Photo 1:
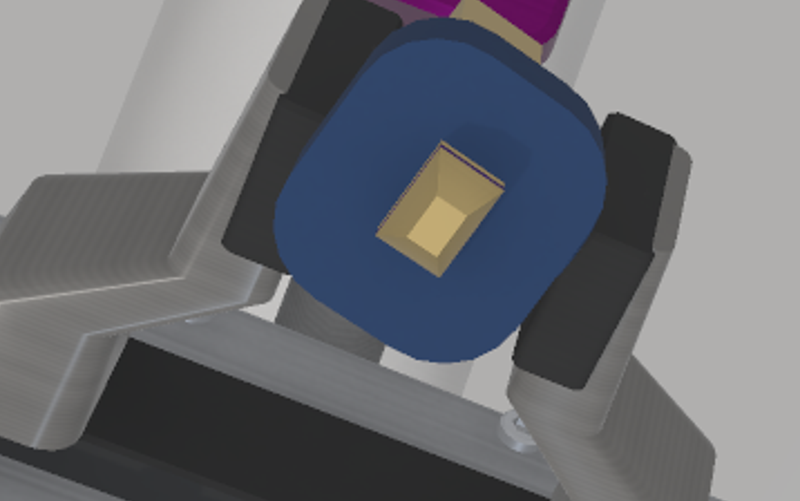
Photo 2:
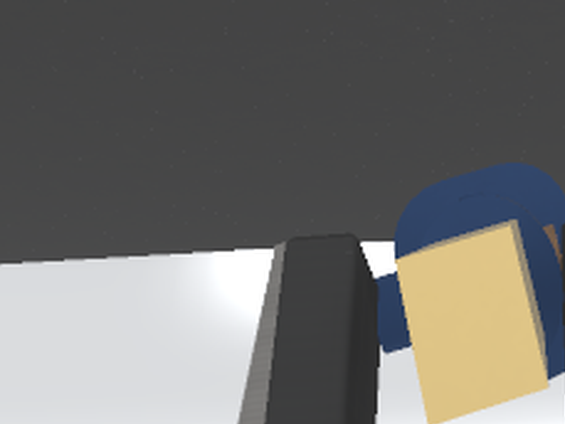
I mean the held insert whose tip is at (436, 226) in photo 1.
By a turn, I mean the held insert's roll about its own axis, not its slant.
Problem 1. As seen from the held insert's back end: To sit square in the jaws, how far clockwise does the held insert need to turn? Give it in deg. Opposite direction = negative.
12
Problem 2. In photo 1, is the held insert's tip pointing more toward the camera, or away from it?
toward
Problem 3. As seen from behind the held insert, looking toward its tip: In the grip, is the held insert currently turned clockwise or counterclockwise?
counterclockwise
